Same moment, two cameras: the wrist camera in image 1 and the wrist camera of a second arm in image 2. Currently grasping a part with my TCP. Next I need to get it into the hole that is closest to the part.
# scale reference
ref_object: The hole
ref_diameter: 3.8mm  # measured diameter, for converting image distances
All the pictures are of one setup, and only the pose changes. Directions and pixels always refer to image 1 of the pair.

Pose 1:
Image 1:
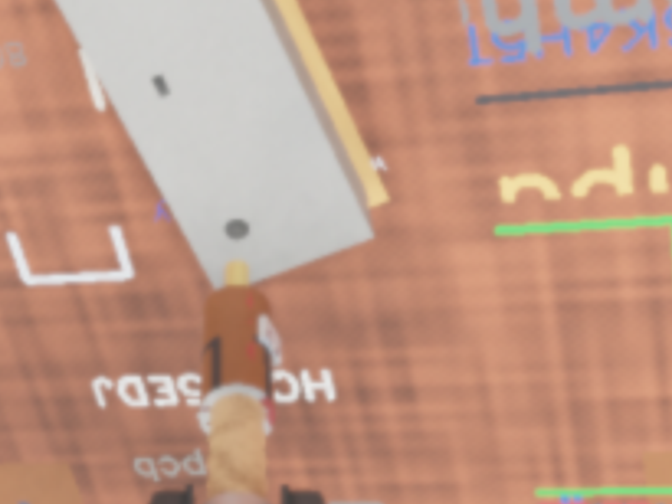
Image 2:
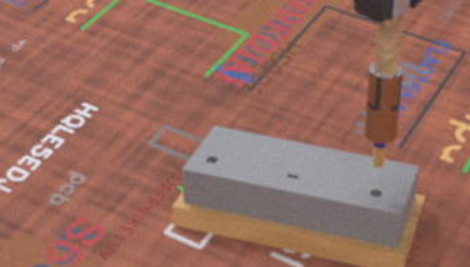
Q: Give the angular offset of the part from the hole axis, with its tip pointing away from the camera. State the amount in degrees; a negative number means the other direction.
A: 0

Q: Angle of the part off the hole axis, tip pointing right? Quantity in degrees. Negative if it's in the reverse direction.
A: 0
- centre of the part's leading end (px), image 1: (237, 269)
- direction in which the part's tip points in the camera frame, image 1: [0.00, -0.46, 0.89]

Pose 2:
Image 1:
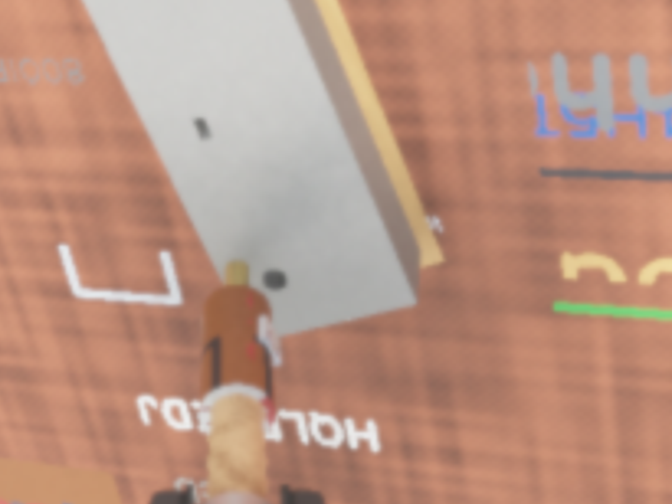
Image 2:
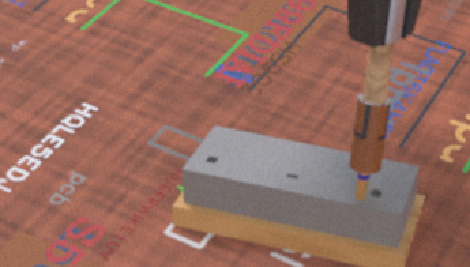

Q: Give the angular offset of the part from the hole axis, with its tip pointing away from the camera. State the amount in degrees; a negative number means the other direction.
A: 4

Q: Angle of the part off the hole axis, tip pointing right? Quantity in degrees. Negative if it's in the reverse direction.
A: -8
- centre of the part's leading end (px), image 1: (237, 269)
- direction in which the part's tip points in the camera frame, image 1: [0.00, -0.46, 0.89]
